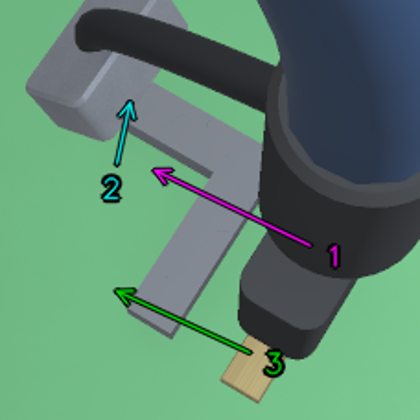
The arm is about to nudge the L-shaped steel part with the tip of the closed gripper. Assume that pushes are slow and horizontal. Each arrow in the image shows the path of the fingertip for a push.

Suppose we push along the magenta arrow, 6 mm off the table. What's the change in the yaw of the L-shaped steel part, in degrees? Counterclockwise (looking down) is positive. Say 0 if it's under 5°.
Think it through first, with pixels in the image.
The push goes from [310, 245] to [155, 170].
In the image, it goes mostly left.
The center of mass is at [188, 187].
The push's line passes through the center of mass.
Pushing left, through the center of mass, slides it with almost no turn.
Answer: 0
